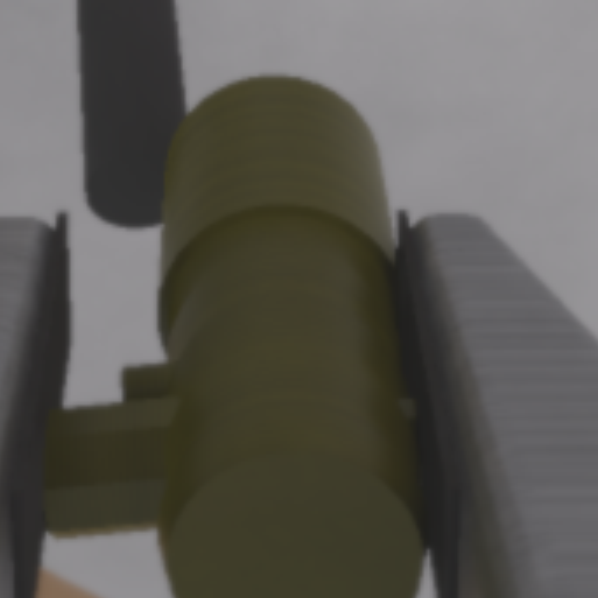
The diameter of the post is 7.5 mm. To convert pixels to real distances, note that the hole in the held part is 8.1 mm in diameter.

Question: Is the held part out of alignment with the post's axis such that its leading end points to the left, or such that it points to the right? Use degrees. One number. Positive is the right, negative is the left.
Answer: 4
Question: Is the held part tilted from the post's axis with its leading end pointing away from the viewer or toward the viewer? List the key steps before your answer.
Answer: If it were straight, the held part would be seen about 48° from end-on
It's seen about 28° from end-on
Its back end leans 48 - 28 = 20° toward the viewer, so its leading end points away from the viewer
Answer: away
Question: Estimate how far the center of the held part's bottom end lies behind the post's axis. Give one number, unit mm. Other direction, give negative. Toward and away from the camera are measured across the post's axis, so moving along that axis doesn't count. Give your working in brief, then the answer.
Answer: Leading end at (273, 172), post at (140, 191)
Gap along the axis ≈ 2.5 mm
Pushed straight on, it lands at (269, 144)
Its miss has a component of 31.1 px toward the viewer
Scale that way ≈ 10.37 px/mm
Offset = 31.1 / 10.37 = 3.0 mm
Answer: -3.0
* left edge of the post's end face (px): (85, 197)
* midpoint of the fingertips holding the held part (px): (232, 274)
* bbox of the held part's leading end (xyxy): [165, 73, 381, 269]
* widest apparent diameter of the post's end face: 110 px
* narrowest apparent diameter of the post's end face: 76 px
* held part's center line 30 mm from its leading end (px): (288, 454)
